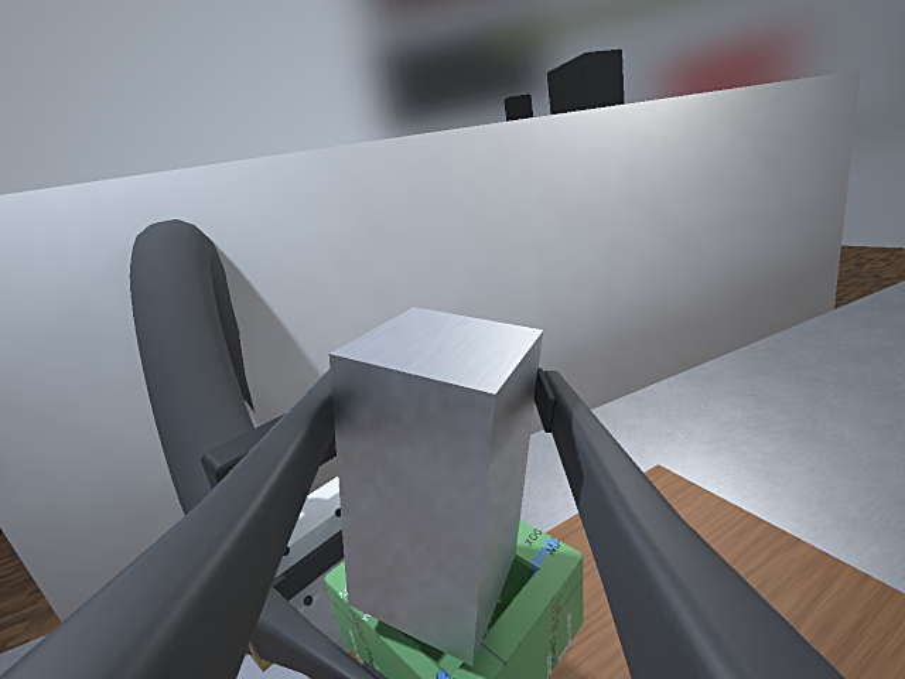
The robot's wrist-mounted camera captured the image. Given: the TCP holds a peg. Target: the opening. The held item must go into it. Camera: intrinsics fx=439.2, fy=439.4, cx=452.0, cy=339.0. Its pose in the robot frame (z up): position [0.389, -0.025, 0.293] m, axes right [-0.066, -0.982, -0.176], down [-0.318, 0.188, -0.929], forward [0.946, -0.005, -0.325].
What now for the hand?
Tilt the peg's back end 8 deg left, pivoting on its leading end. Roll it 19 deg clockwise, as seen from its back end. Shift the peg 3.2 mm right and 2.4 mm farther from the camera. Then guide it straight in.

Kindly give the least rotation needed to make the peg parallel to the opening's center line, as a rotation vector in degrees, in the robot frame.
[-9, 1, 0]

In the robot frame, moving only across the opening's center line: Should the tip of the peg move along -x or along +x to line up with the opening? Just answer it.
+x

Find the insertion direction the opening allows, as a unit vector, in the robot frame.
[0.05, 0.06, -1.00]

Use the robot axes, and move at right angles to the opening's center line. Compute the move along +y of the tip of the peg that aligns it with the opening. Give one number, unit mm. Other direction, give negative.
-3.0

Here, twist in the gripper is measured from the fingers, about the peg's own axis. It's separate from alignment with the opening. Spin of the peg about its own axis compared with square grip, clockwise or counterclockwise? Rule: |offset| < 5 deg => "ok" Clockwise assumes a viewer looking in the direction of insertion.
clockwise

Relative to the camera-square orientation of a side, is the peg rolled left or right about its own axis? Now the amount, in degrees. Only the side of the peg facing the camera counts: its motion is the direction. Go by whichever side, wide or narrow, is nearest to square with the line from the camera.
left, 24 deg
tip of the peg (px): (437, 577)
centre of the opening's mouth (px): (448, 579)
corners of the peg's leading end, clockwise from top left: (413, 514), (515, 553), (472, 666), (347, 604)
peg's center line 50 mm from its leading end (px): (442, 445)
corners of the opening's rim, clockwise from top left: (360, 589), (446, 514), (535, 569), (451, 674)
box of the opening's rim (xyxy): [360, 514, 535, 674]
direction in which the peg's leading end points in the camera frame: [-0.04, 0.93, 0.38]
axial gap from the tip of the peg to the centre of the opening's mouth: 4.7 mm
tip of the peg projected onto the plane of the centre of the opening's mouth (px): (439, 587)
